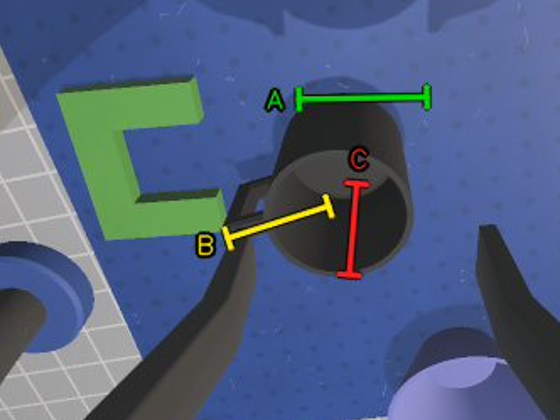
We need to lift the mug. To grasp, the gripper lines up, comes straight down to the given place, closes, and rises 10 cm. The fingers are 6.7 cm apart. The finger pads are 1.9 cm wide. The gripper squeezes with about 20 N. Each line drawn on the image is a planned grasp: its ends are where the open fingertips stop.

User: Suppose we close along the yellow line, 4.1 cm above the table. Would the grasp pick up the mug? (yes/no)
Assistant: yes
